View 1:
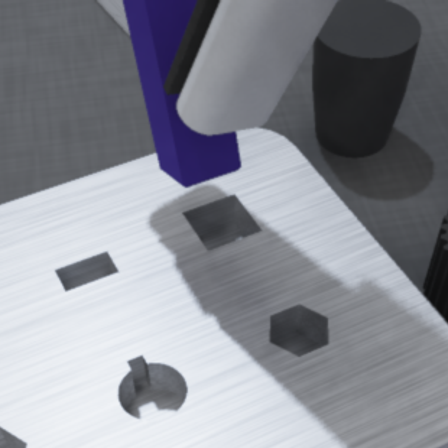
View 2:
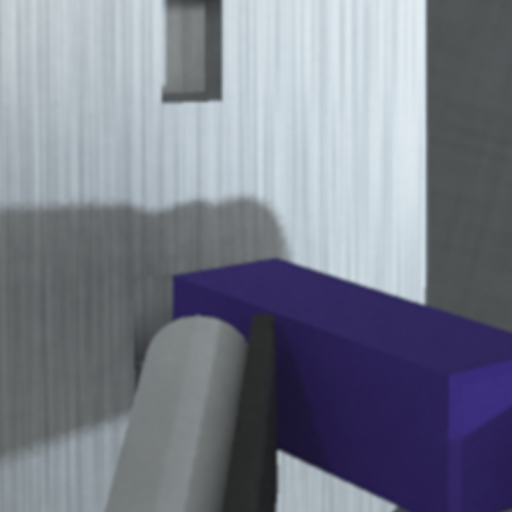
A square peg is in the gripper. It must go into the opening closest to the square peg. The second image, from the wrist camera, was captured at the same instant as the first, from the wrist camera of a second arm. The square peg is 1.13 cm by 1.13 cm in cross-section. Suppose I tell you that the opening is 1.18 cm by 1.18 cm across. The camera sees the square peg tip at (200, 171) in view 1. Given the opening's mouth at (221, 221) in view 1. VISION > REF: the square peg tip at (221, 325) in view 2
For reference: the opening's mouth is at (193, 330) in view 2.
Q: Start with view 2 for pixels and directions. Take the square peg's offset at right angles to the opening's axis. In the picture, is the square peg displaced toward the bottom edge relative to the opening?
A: No

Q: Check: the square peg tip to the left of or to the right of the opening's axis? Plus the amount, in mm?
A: Left, 0.3 mm
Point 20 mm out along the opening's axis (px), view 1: (219, 137)
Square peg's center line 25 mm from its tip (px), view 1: (172, 23)
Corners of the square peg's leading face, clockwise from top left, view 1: (165, 172), (214, 156), (237, 171), (186, 188)
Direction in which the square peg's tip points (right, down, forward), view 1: [0.16, 0.80, 0.59]
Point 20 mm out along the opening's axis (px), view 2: (238, 387)
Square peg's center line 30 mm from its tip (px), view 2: (434, 408)
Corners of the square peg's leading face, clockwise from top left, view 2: (174, 280), (265, 264), (265, 369), (174, 389)
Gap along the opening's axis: 14.3 mm
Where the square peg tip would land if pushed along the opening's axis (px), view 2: (190, 290)
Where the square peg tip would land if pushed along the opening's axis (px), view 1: (203, 229)
